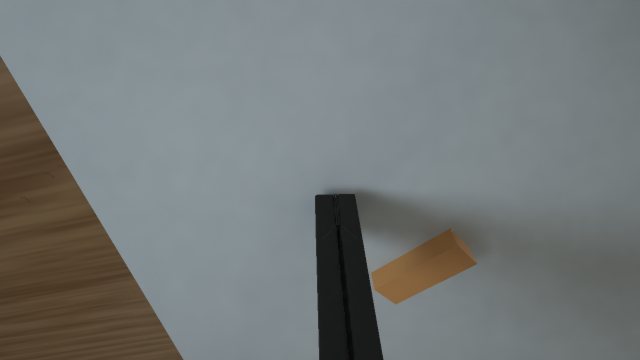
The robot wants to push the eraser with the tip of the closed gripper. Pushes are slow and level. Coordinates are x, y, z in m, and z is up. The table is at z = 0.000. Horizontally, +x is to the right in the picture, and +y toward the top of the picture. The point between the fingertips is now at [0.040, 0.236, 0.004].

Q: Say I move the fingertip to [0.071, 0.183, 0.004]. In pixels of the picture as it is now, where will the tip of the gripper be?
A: [387, 280]

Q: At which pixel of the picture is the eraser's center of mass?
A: [421, 268]

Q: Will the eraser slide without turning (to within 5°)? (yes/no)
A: no
